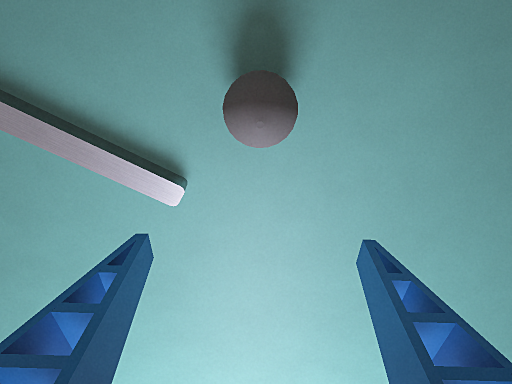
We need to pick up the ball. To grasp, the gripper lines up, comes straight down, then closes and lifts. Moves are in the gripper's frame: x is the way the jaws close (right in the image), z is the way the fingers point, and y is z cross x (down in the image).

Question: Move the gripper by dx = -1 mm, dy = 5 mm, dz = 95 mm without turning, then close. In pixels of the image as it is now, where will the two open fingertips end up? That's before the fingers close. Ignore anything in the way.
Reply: (193, 150) and (319, 153)

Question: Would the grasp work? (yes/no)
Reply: no

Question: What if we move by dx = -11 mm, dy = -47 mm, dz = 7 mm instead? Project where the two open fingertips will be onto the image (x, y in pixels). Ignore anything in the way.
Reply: (100, 128) and (350, 135)

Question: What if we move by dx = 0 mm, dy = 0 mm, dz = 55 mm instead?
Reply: (180, 174) and (333, 179)

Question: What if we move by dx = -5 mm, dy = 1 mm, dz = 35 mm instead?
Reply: (163, 196) and (331, 201)
